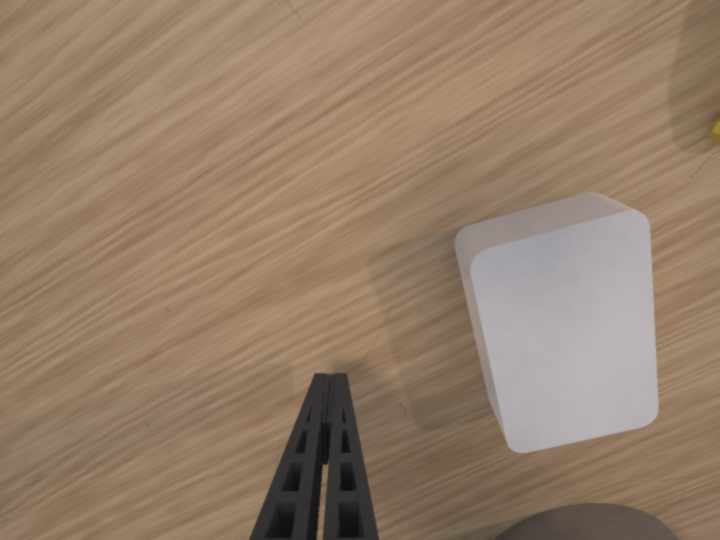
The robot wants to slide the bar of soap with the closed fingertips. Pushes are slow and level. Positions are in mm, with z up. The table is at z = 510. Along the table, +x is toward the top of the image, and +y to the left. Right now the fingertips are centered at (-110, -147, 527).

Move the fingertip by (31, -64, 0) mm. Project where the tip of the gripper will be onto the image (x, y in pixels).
(517, 318)

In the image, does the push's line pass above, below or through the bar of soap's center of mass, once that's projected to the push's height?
Above it

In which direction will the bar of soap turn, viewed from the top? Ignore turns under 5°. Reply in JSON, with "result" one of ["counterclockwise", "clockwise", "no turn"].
{"result": "clockwise"}

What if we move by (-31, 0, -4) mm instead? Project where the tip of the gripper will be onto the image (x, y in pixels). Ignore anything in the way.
(333, 450)

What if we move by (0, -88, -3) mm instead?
(567, 387)
